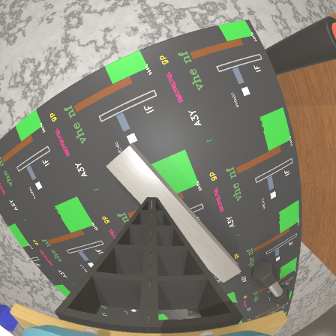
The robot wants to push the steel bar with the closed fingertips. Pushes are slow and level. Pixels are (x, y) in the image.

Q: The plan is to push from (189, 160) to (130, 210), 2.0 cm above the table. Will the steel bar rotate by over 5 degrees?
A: Yes
